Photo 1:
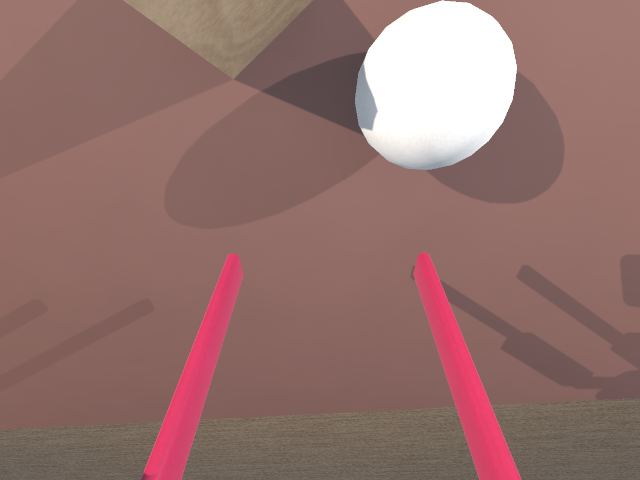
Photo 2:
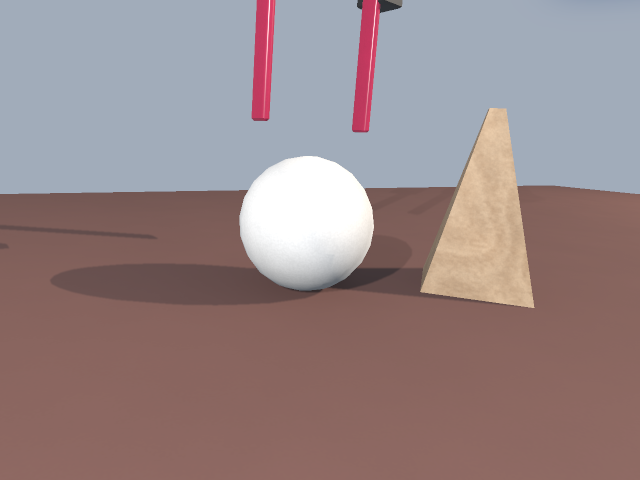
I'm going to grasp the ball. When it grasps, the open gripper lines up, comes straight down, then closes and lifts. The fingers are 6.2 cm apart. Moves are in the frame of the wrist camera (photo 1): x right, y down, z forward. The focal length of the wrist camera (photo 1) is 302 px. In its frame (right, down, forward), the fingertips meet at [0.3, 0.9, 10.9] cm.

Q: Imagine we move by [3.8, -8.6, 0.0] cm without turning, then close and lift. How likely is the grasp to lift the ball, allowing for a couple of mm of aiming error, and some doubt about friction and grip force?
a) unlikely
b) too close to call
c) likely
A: b

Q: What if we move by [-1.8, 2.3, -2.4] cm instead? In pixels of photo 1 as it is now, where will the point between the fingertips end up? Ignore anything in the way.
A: [265, 351]

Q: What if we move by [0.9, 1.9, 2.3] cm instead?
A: [346, 304]

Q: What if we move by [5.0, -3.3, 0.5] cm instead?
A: [459, 174]

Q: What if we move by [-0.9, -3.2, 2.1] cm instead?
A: [305, 184]
